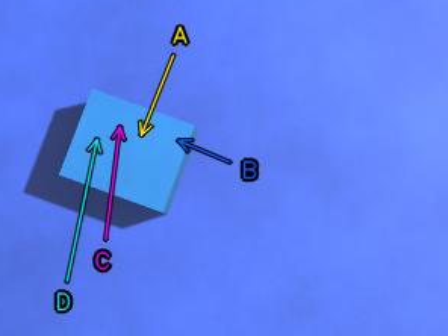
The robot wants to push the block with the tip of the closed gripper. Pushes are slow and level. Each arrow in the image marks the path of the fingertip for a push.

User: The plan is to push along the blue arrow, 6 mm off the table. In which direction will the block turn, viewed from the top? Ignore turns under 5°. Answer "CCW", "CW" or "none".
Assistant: CCW
